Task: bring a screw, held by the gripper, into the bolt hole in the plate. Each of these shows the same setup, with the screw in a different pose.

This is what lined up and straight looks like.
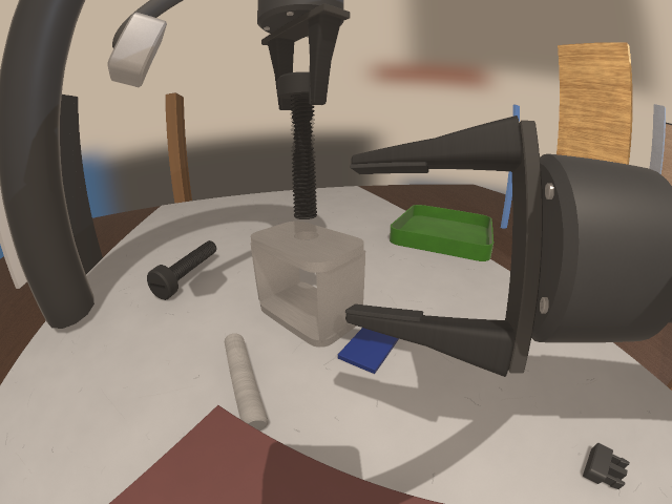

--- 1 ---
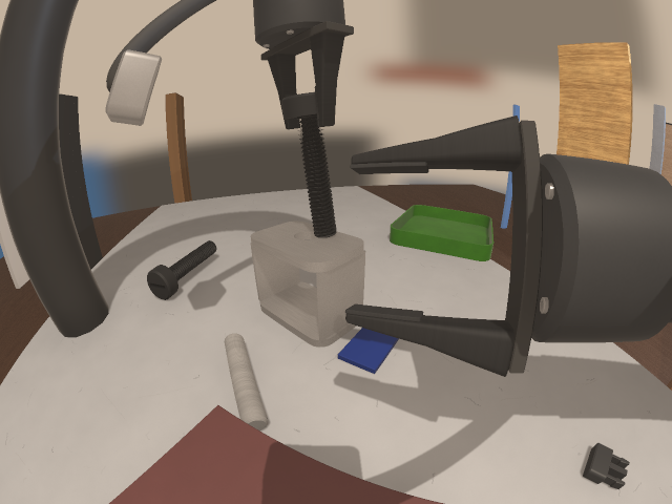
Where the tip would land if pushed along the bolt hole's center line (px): [325, 235]
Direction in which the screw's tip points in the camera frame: [0.12, 0.88, 0.45]

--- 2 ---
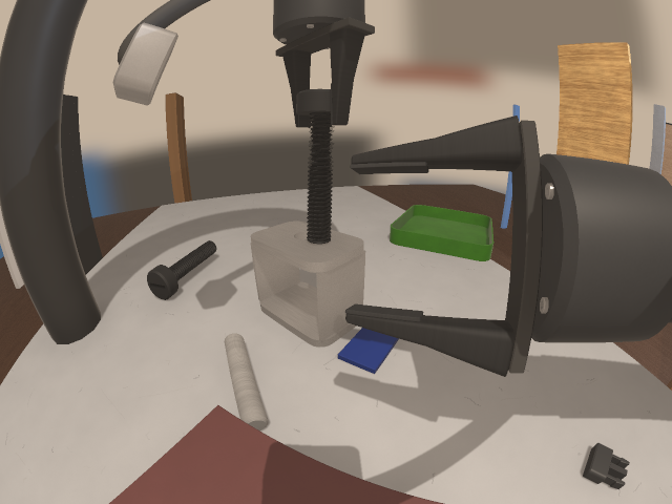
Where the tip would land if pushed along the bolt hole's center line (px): [318, 241]
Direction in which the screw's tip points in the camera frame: [-0.03, 0.93, 0.37]

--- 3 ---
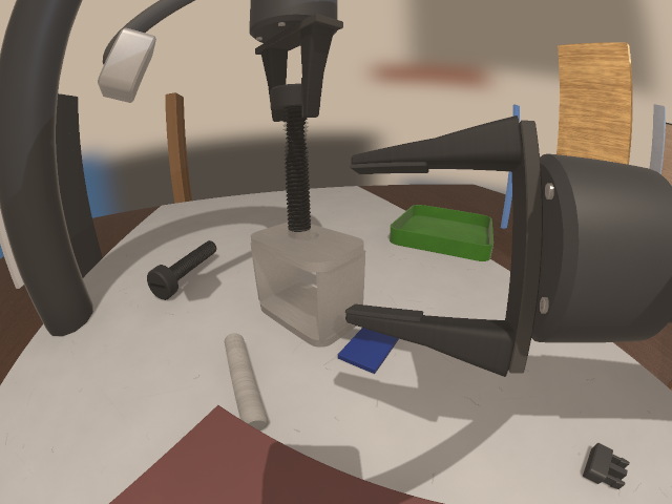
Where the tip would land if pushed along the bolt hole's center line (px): [300, 236]
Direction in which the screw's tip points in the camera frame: [0.01, 0.92, 0.40]

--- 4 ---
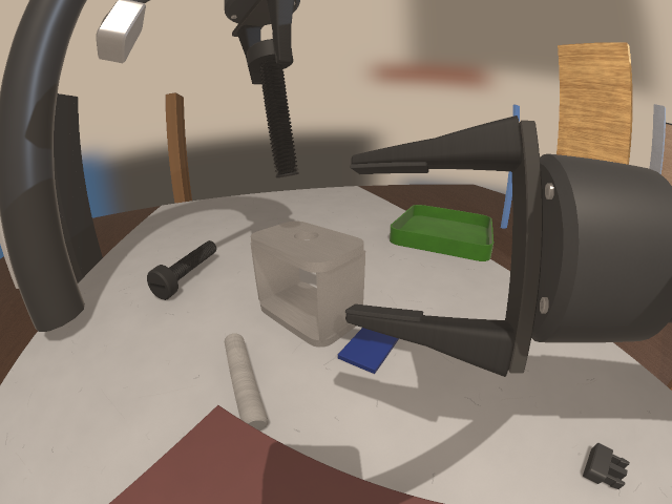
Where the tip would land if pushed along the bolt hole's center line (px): [291, 235]
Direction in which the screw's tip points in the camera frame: [0.15, 0.96, 0.25]

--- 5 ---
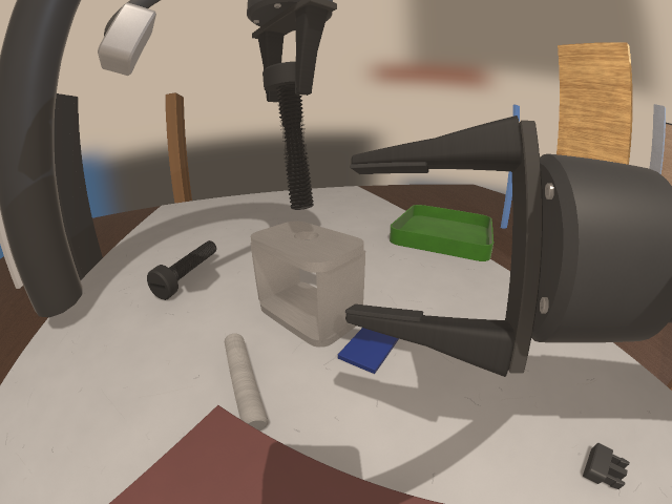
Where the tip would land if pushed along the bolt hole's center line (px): [303, 235]
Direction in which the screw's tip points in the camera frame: [0.09, 0.91, 0.40]

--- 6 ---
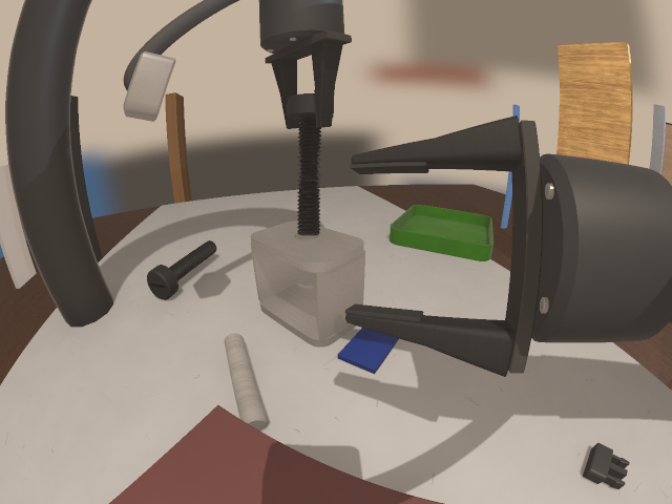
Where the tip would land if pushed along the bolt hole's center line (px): [308, 234]
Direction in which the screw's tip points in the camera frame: [-0.02, 0.96, 0.29]

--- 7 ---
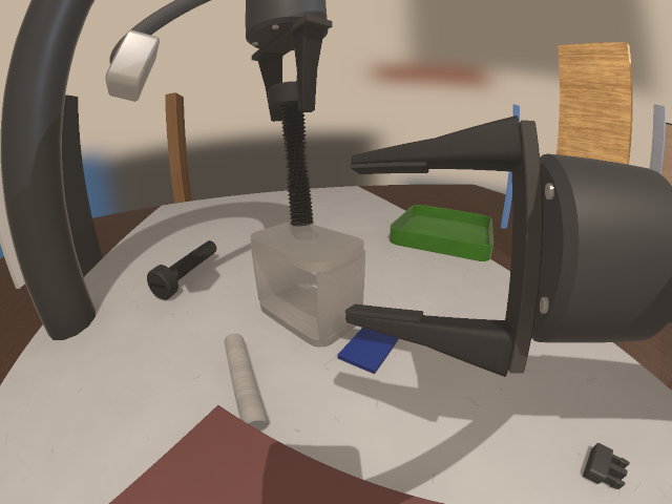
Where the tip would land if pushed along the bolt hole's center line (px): [302, 235]
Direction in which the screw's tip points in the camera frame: [0.07, 0.94, 0.33]
